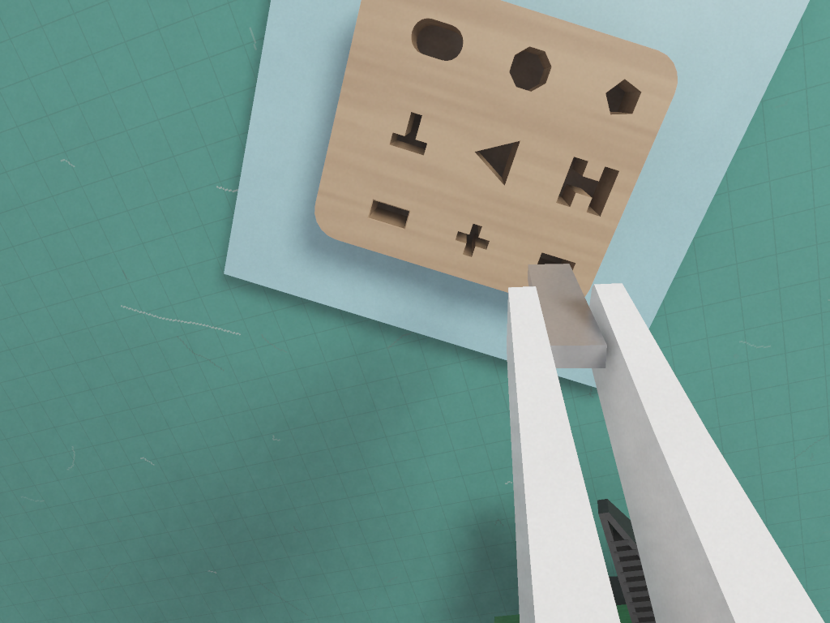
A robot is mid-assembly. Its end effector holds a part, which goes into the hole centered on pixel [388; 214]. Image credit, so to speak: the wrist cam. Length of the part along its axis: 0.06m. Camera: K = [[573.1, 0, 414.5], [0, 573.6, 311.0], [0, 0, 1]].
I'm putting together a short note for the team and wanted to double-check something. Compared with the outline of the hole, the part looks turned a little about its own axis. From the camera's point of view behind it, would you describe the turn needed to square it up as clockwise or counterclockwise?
Clockwise
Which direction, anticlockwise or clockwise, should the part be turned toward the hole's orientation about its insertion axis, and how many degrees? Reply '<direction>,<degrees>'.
clockwise,20
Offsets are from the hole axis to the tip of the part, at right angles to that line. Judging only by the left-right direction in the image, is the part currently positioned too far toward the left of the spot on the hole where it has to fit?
No
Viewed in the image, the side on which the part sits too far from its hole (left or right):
Right
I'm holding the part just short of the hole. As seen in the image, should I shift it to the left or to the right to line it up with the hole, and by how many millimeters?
To the left, 53 mm
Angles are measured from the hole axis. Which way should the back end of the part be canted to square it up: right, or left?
It should be canted right.
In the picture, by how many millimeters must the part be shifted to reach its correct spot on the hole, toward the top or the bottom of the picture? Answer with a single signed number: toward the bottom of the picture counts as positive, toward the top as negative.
-8 mm
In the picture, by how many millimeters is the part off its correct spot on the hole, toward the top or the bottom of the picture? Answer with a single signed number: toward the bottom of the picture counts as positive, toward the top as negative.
+8 mm
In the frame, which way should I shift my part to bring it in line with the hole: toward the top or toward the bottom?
top
